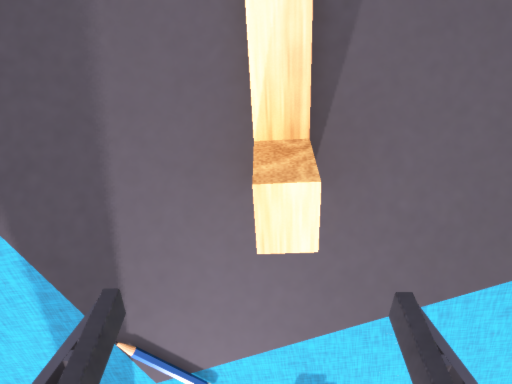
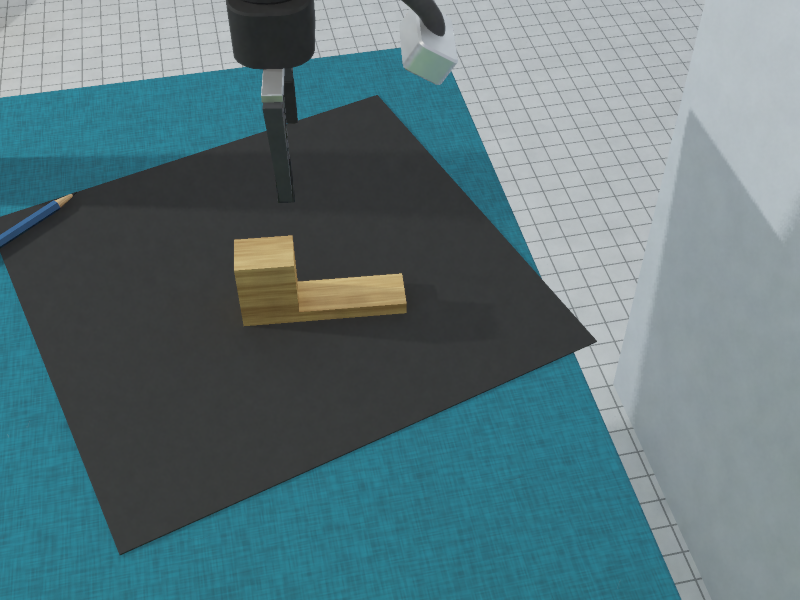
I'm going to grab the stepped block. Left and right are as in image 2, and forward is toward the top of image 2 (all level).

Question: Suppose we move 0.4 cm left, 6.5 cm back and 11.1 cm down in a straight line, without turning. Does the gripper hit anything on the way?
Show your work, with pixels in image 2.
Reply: Path of the gripper's tip: [288, 159] to [288, 323]
Height above the table: 14.6 cm to 3.6 cm
After 9.4 cm, a finger hits the stepped block at [283, 237].
Answer: Yes.
